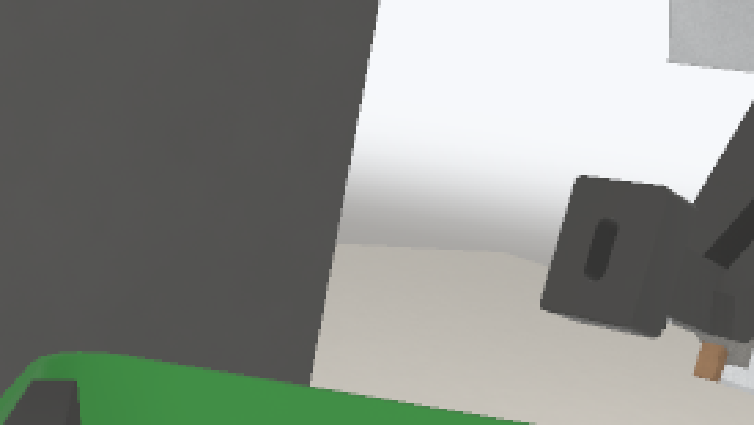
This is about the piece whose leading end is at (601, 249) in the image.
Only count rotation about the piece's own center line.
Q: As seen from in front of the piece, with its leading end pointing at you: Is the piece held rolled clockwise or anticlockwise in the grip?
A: Anticlockwise
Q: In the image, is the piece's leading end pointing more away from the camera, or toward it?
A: Toward
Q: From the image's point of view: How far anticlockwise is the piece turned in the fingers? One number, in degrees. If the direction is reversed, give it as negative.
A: +4
